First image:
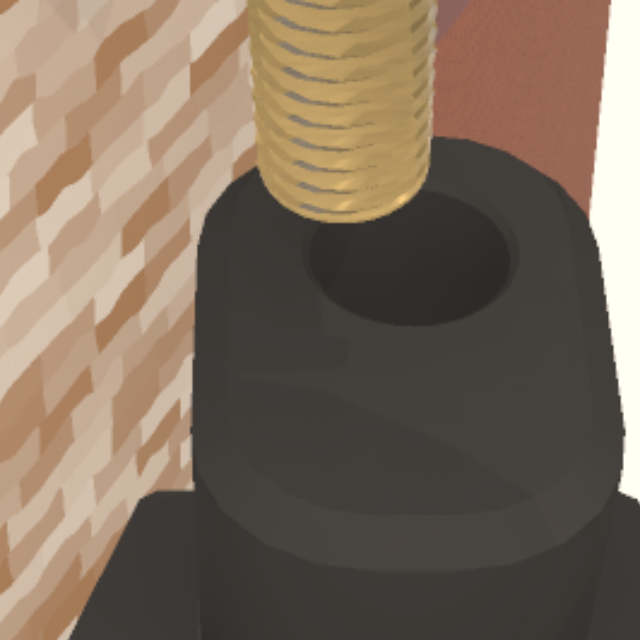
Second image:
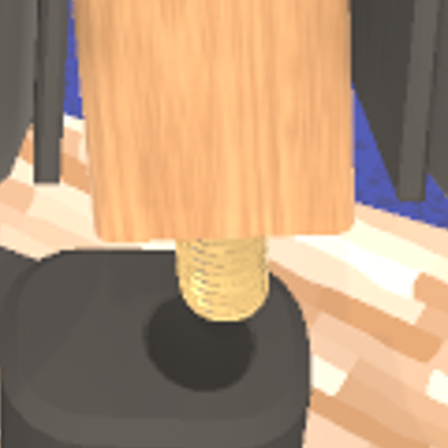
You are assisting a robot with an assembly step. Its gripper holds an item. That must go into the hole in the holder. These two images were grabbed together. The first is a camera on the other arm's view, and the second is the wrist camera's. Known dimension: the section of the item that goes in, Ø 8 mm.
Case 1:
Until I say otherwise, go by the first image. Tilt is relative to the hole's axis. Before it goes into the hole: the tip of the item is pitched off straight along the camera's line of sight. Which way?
Away from the lens
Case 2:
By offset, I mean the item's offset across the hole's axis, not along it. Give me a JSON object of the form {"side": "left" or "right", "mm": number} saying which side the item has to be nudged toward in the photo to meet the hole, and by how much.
{"side": "right", "mm": 3.2}
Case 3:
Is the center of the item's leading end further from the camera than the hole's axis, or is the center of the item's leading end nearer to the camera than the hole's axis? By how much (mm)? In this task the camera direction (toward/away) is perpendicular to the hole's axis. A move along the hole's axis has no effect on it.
1.9 mm further
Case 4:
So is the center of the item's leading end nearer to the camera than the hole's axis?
no
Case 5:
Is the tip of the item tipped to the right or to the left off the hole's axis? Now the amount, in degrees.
2 degrees right
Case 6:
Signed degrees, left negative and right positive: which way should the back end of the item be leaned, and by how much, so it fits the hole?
+2°
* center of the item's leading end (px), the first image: (344, 163)
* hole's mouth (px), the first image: (410, 249)
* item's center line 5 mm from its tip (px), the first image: (343, 80)
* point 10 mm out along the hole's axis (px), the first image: (422, 70)
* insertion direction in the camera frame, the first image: [0.00, 0.61, 0.79]
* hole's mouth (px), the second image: (199, 337)
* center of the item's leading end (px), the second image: (224, 284)
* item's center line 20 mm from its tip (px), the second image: (214, 126)
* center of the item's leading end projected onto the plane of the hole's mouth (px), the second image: (221, 306)
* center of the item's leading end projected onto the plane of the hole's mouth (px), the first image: (342, 218)
